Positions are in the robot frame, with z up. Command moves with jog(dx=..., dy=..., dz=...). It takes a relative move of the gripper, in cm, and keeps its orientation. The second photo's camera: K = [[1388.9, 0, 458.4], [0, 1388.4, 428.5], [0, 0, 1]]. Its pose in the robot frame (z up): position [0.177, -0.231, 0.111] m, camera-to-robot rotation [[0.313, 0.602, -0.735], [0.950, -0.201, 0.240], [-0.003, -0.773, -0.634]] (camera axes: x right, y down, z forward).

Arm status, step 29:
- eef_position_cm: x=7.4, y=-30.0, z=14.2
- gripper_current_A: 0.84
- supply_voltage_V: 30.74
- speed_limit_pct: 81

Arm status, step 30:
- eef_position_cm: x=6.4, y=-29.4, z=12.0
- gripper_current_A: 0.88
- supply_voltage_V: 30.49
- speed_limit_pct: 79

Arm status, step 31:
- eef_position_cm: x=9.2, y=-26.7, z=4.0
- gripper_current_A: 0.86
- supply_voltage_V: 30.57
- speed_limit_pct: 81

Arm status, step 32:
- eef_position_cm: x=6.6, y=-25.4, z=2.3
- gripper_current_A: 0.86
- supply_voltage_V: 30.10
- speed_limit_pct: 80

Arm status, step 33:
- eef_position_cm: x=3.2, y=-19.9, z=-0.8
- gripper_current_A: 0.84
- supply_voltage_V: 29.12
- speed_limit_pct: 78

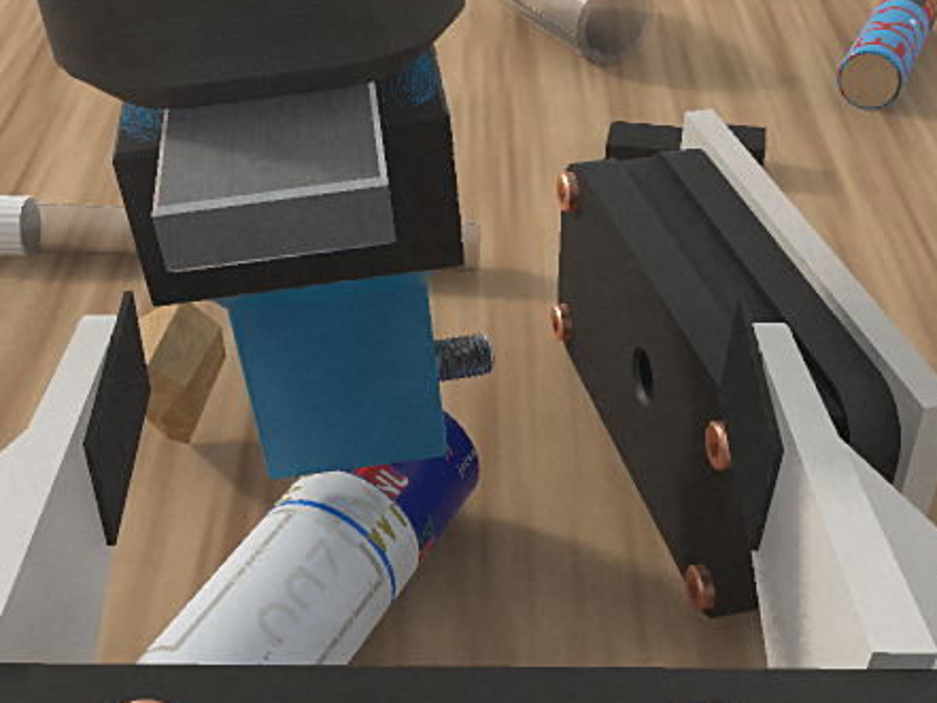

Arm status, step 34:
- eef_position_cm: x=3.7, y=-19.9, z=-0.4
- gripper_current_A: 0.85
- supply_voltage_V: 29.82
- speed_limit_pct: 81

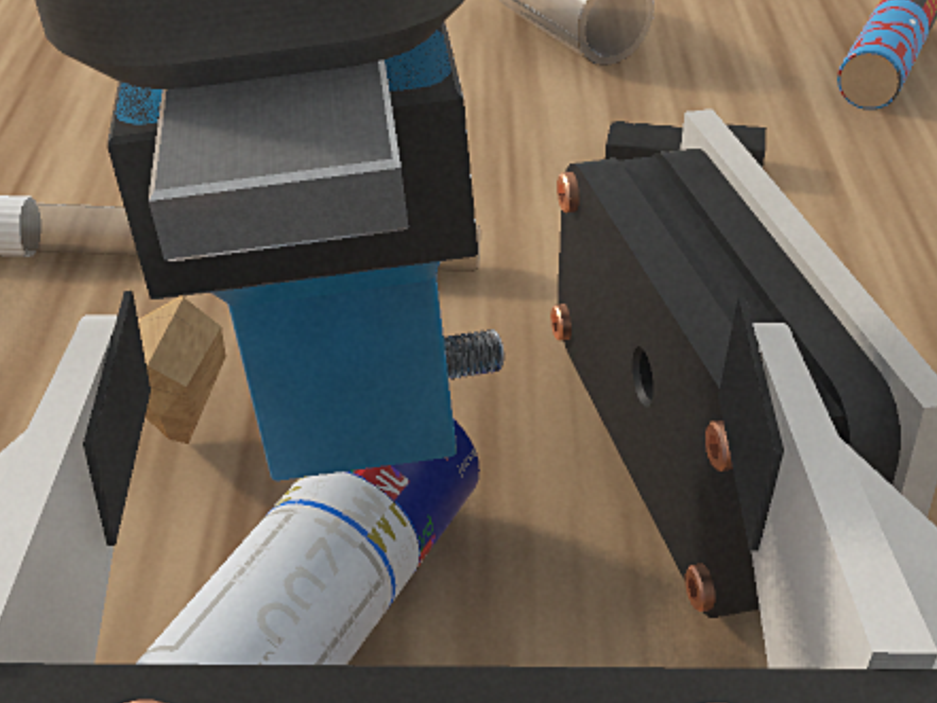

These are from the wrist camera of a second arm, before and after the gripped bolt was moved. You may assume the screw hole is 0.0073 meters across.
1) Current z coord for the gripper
-0.4 cm
